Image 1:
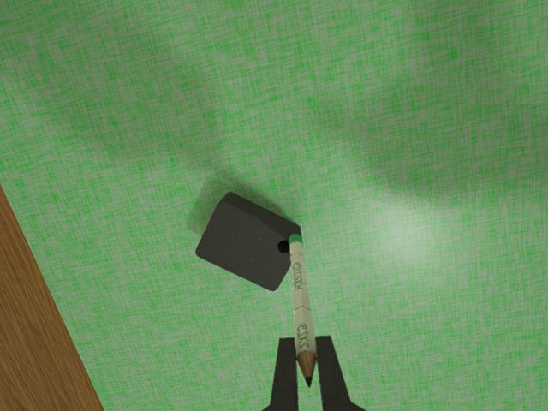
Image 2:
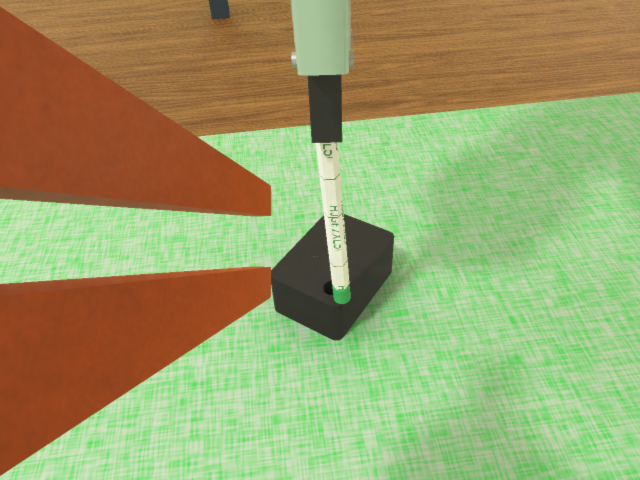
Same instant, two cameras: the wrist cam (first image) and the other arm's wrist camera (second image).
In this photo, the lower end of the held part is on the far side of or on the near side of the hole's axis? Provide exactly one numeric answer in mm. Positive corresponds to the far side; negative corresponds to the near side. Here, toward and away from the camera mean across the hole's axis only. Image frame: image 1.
-6

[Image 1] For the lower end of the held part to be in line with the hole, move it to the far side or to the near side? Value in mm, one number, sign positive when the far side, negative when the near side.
+6

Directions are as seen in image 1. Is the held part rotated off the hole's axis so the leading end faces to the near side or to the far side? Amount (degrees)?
3.1° to the near side

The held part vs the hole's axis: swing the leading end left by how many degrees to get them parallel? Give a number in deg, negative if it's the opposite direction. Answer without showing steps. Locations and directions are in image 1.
-0.9

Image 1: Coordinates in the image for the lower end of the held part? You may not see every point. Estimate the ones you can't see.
(295, 239)

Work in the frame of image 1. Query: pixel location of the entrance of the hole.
(284, 246)

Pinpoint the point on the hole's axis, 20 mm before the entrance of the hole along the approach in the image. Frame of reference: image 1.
(284, 259)

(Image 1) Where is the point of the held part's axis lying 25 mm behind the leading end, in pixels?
(297, 256)

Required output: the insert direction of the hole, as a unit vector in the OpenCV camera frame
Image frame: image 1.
[0.04, -0.27, 0.96]

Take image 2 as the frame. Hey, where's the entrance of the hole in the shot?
(332, 287)

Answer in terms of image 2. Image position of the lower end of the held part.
(342, 298)

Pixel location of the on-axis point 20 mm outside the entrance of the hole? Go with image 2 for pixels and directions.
(331, 260)

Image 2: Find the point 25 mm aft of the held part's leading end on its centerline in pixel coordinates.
(338, 264)

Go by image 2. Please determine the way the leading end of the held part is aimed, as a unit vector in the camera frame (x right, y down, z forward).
[0.09, 0.72, 0.69]

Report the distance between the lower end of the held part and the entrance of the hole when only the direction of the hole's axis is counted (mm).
0

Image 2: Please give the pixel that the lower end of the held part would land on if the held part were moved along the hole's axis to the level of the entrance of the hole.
(342, 299)

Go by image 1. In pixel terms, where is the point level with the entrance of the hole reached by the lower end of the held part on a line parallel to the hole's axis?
(295, 238)
